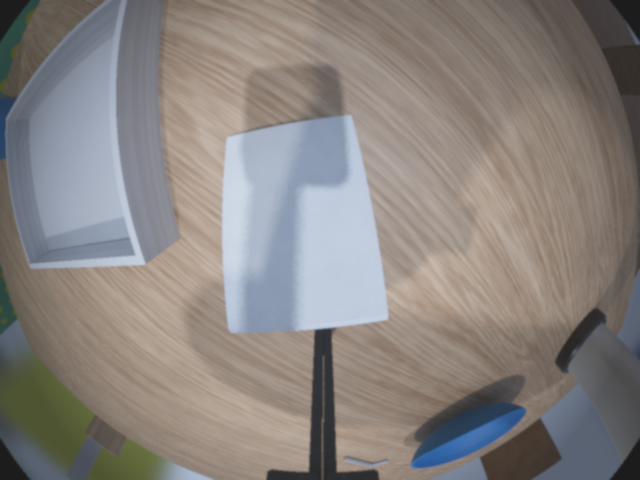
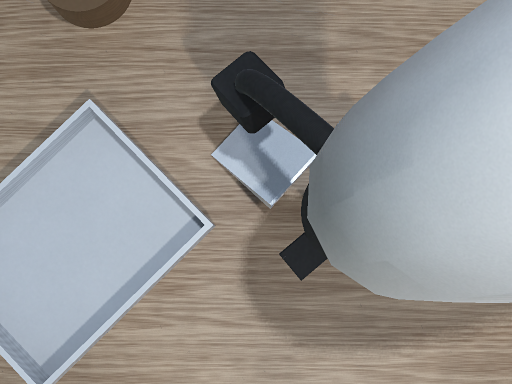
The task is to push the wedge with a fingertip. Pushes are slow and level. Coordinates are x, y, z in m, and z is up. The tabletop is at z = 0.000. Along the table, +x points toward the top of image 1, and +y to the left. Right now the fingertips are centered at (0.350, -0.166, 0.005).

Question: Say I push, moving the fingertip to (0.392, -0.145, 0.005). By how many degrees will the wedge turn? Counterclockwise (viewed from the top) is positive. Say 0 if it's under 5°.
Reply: -18

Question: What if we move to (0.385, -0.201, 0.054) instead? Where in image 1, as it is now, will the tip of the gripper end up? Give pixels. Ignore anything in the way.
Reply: (451, 358)
